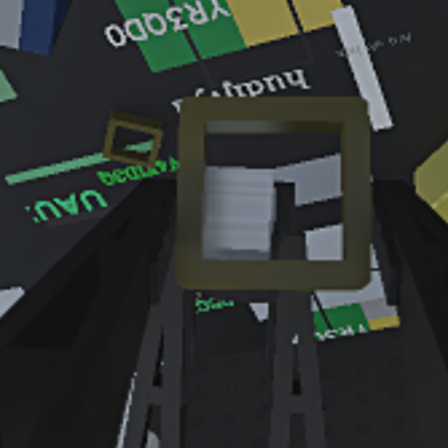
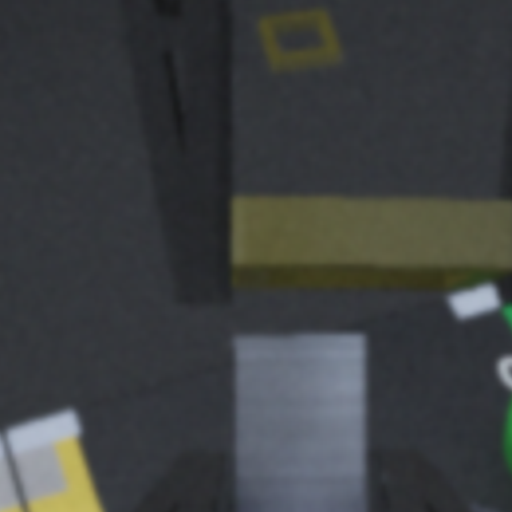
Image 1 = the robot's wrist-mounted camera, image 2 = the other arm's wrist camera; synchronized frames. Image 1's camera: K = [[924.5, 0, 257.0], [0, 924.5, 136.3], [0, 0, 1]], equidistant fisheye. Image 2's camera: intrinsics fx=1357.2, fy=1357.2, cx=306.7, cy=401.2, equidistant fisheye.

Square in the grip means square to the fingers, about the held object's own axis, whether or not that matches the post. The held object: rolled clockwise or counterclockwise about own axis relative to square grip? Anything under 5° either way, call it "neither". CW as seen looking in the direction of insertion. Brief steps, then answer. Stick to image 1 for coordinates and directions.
Across its leading end, its midline runs from (181, 197) to (366, 198)
Square in the fingers, that would run from (181, 197) to (366, 198)
So it's rolled about 0°
So: neither
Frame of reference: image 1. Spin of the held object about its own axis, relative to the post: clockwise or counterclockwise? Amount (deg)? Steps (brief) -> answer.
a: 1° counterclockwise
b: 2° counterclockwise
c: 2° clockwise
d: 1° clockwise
Across its leading end, its midline runs from (181, 197) to (366, 198)
Matched to the post, that would run from (181, 193) to (366, 202)
So it's rolled about 2° counterclockwise
So: b
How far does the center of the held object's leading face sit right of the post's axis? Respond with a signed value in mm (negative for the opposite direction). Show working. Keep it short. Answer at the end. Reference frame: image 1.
Leading end at (273, 198), post at (229, 207)
Gap along the axis ≈ 5.6 mm
Pushed straight on, it lands at (274, 203)
Its miss has a component of 44.6 px right
Scale that way ≈ 6.68 px/mm
Offset = 44.6 / 6.68 = 6.7 mm
So: 6.7
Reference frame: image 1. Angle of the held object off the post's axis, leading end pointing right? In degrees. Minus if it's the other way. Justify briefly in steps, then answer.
Leading end at (273, 198)
10 mm back along its center line: (274, 184)
If it were straight, that would be at (272, 186)
The difference has a component of 1.3 px right
At about 7.52 px/mm, that's 1.3 / 7.52 = 0.2 mm
Its tail end leans asin(0.2 / 10) = 1° that way, so its leading end points left
So: -1
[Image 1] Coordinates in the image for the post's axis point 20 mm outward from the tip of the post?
(220, 185)
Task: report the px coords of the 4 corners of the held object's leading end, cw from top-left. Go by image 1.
(184, 108), (364, 109), (367, 290), (179, 289)
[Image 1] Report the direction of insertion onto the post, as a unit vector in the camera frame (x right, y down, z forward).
[0.03, 0.22, 0.98]
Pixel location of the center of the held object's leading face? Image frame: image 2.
(364, 280)
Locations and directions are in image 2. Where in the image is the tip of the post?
(299, 336)
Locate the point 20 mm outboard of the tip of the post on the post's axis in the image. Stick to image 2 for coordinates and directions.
(297, 137)
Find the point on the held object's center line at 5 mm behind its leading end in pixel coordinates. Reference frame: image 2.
(365, 230)
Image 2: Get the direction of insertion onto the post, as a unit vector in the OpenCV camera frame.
[0.01, 1.00, 0.04]
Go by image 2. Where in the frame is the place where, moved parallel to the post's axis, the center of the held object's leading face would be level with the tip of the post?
(365, 335)
